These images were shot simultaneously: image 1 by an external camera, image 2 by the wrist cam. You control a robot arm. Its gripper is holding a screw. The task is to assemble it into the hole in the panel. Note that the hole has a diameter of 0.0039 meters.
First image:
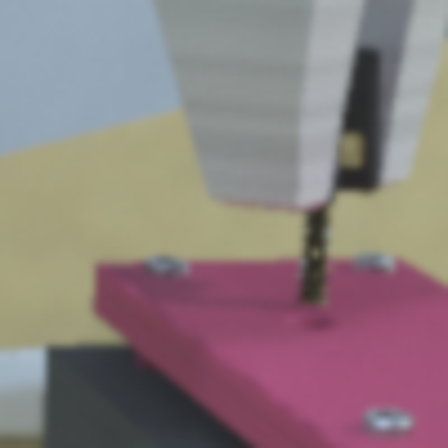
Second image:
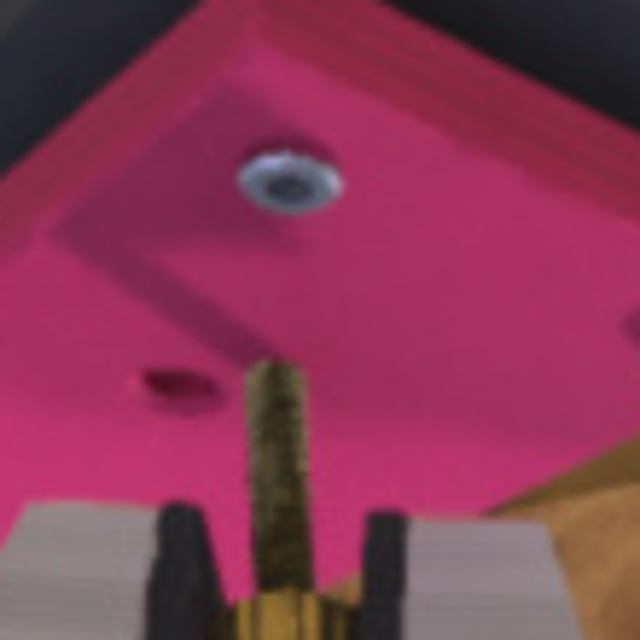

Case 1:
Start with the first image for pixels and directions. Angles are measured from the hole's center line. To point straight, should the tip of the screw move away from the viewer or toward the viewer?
away

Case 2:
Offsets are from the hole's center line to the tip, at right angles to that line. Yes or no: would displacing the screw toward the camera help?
Yes
